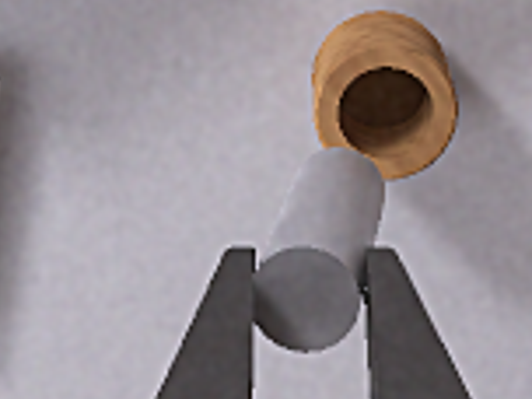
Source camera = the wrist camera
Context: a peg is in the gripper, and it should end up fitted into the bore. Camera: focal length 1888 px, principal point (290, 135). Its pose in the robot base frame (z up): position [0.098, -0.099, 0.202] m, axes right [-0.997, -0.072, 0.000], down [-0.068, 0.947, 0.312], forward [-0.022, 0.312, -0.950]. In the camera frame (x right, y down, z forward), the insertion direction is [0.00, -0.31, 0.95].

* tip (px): (338, 192)
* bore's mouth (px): (385, 113)
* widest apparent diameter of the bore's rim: 97 px
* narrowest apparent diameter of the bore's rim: 91 px
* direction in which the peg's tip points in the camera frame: [0.11, -0.25, 0.96]
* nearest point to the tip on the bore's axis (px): (391, 150)

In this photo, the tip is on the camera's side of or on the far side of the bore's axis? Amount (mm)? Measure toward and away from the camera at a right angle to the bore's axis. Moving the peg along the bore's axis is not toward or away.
4 mm to the far side

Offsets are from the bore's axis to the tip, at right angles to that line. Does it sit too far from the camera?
Yes.

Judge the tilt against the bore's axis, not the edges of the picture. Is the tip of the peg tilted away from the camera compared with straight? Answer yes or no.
yes

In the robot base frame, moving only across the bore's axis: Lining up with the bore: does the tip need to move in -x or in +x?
-x

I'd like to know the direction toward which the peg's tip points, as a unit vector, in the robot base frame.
[-0.12, 0.06, -0.99]

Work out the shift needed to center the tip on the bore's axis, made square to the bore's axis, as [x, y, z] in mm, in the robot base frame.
[-4.9, -4.8, 0.0]

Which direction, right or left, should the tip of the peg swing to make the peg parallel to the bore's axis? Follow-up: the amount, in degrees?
6° left

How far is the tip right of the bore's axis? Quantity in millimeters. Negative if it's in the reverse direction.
-6

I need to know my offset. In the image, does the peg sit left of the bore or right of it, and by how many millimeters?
Left of it, 6 mm

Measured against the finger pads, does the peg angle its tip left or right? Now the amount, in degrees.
7° right
